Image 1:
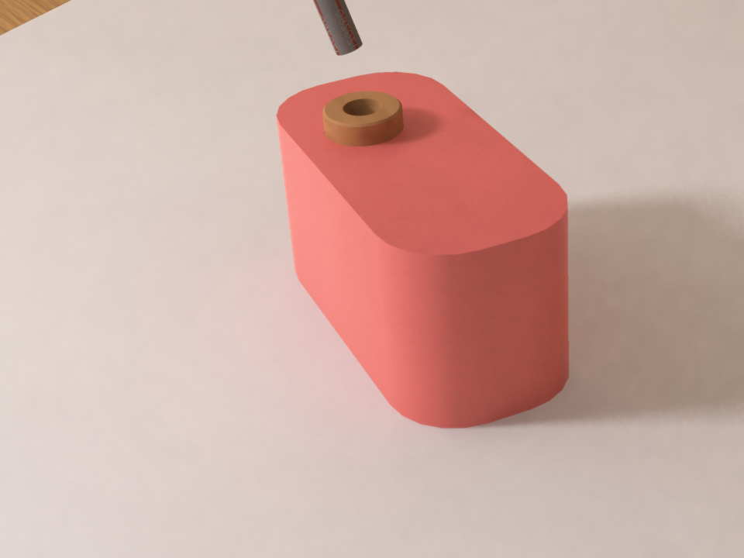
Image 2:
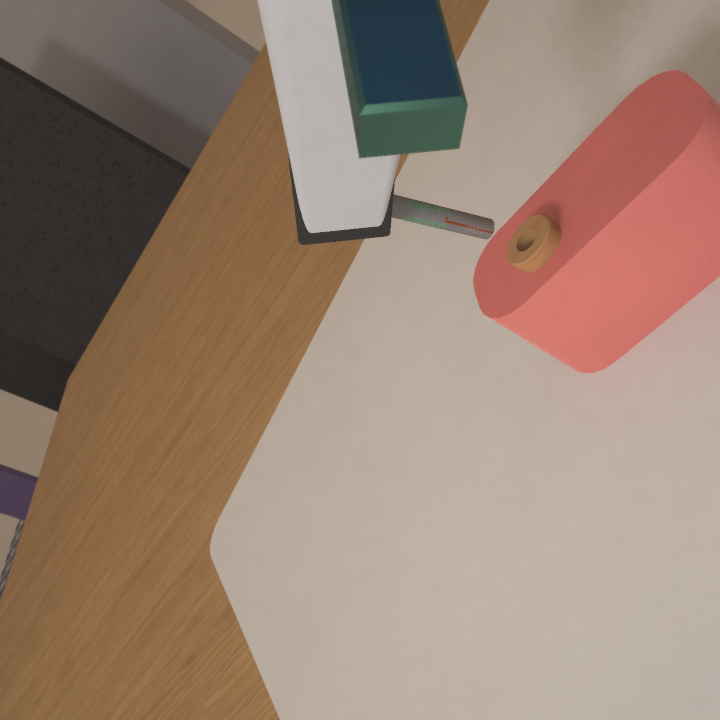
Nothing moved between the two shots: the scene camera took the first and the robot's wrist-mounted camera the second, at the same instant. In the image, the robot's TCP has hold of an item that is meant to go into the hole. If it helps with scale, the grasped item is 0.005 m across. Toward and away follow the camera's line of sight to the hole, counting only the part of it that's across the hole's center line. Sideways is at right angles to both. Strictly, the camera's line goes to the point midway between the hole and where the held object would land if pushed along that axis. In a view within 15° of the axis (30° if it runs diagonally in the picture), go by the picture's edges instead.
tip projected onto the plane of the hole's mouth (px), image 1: [354, 100]
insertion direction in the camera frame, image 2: [0.80, 0.42, 0.42]
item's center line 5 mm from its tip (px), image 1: [338, 22]
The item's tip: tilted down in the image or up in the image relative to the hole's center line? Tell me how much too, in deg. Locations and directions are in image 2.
16° up
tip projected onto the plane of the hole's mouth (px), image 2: [517, 249]
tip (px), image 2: [487, 229]
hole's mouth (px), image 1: [362, 107]
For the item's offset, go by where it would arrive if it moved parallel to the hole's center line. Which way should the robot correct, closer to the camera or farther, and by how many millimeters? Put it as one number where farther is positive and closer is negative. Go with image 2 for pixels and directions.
-1 mm
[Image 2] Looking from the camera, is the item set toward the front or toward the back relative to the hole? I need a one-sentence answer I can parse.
It is set toward the back.
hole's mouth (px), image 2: [526, 239]
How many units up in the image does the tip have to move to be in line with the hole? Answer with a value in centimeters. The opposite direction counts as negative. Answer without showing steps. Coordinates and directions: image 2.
+0.3
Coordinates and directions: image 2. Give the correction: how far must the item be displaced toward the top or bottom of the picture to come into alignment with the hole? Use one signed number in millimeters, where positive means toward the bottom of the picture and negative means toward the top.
-3 mm
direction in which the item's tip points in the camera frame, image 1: [0.38, 0.83, 0.40]
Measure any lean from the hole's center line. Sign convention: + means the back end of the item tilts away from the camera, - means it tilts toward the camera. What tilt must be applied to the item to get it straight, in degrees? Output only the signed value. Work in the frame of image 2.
+10
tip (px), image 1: [349, 48]
